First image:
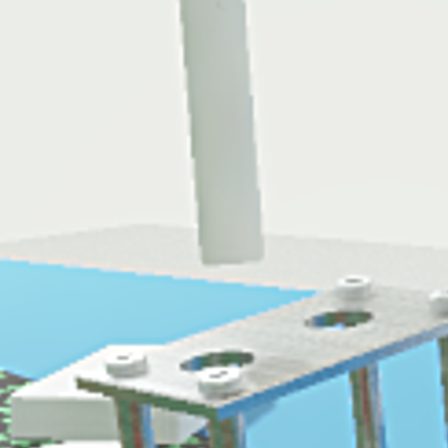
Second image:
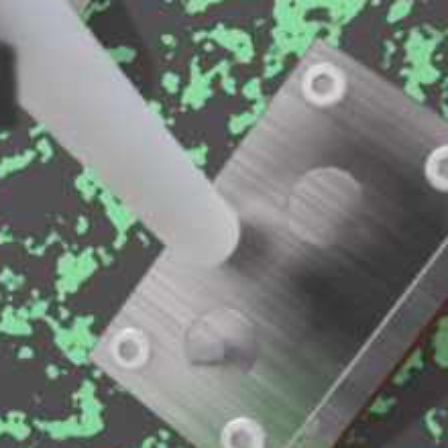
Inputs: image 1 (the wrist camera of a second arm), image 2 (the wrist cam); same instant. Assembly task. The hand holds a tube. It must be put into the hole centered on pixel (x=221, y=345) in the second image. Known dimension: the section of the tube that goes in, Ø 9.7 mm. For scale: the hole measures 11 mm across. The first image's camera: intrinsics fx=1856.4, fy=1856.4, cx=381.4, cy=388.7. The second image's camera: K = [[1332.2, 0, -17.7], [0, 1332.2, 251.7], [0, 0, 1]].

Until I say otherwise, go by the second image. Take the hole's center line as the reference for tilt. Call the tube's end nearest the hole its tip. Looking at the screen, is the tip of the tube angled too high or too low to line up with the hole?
Too low
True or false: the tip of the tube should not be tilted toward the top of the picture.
False
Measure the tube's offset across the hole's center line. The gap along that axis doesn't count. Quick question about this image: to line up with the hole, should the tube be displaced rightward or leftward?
It should be displaced leftward.
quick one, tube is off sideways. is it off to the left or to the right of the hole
to the right
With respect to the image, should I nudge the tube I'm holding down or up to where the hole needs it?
down
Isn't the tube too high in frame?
Yes
